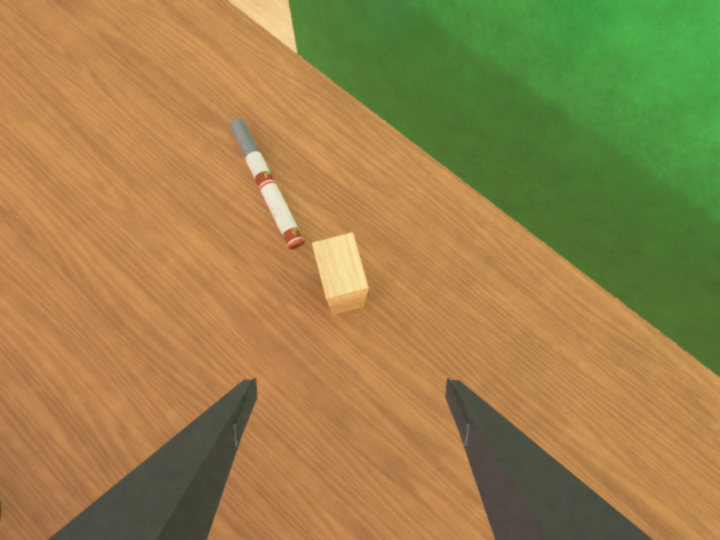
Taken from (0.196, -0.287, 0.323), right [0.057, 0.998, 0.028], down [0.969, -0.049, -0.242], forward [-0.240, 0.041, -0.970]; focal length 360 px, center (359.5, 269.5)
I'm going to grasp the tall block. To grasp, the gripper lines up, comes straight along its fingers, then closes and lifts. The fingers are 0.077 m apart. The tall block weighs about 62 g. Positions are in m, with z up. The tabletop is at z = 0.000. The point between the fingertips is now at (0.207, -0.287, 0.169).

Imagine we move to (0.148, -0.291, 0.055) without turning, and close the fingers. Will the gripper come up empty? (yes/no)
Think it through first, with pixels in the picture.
Open fingertips: (289, 294) and (391, 295)
Their height above the table: 0.055 m
Way in: clear.
The fingers overlap it by 0.023 m from their tips.
Width at the pads: 0.030 m
Once gripped, the pads press on it about 5° from head-on.
Weight: about 62 g
Center of mass: (341, 279)
The pads can hold that.
Answer: no

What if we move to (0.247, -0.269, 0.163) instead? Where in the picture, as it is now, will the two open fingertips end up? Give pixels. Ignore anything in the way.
(303, 488) and (495, 487)

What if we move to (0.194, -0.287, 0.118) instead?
(278, 356) and (417, 357)

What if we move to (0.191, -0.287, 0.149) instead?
(268, 348) and (430, 349)

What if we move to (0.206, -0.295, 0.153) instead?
(246, 384) and (417, 384)
